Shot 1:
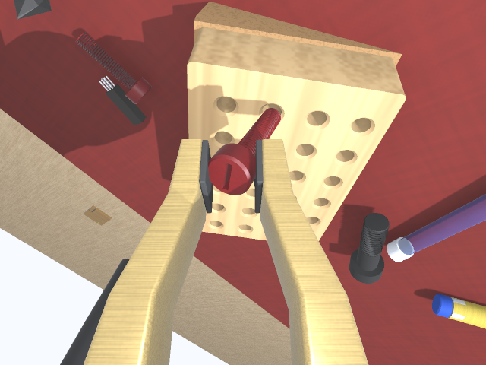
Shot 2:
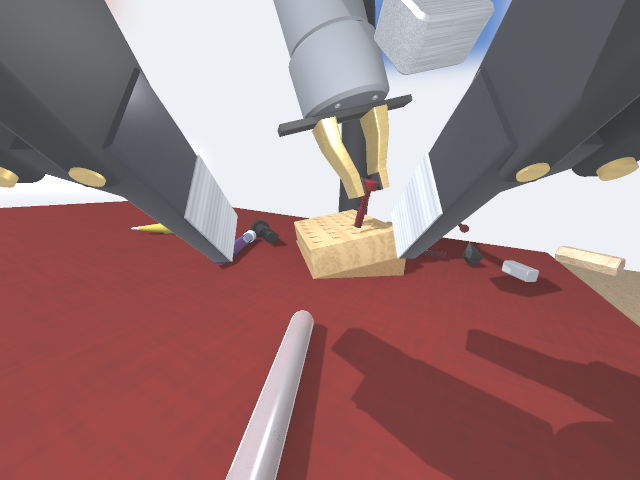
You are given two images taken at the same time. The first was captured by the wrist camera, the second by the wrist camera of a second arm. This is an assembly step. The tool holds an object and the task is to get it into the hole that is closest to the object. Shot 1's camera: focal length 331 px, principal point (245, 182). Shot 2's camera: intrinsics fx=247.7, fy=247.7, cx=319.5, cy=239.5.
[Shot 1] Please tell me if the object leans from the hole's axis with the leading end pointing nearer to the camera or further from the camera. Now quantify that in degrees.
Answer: 14 degrees further
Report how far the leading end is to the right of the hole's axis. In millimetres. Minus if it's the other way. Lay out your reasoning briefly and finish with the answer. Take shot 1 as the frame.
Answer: Leading end at (272, 116), hole at (271, 113)
Gap along the axis ≈ 6.8 mm
Pushed straight in, it lands at (272, 106)
Its miss has a component of 0.8 px to the right
Scale that way ≈ 2.34 px/mm
Offset = 0.8 / 2.34 = 0.3 mm
Answer: 0.3
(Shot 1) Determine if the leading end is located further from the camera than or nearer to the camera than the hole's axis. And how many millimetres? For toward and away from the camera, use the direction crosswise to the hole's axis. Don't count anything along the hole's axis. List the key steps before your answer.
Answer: Shot 1: leading end at (272, 116), hole at (271, 113)
Shot 2: leading end at (357, 226), hole at (356, 232)
Let g be the gap along the axis, d the offset away from shot 1's camera, and s the offset to the right in shot 1
s ≈ 0.3 mm
In shot 1 it looks 1.1 mm out along the axis: 0.64 g + 0.77 d = 1.1
In shot 2 it looks 5.4 mm out along the axis: 0.96 g + 0.26 d - 0.12 s = 5.4
Solving: g = 6.8 mm, d = -4.2 mm
Answer: 4.2 mm nearer
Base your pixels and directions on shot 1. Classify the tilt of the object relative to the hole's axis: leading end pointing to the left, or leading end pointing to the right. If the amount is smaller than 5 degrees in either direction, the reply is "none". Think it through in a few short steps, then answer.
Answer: Leading end at (272, 116)
30 mm back along its center line: (245, 153)
If it were straight, that would be at (269, 172)
The difference has a component of 24.5 px to the left
At about 2.86 px/mm, that's 24.5 / 2.86 = 8.6 mm
Its tail end leans asin(8.6 / 30) = 17° that way, so its leading end points to the right
Answer: Right
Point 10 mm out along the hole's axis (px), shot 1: (270, 129)
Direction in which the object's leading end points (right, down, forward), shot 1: [0.37, -0.57, 0.74]
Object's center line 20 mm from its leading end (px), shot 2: (362, 206)
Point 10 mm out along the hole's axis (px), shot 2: (355, 222)
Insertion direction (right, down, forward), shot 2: [0.17, 0.94, 0.29]
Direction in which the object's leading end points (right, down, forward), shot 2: [-0.19, 0.90, 0.40]
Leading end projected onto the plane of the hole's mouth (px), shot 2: (358, 233)
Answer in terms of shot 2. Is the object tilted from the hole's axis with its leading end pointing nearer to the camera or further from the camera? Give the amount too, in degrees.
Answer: 5 degrees further
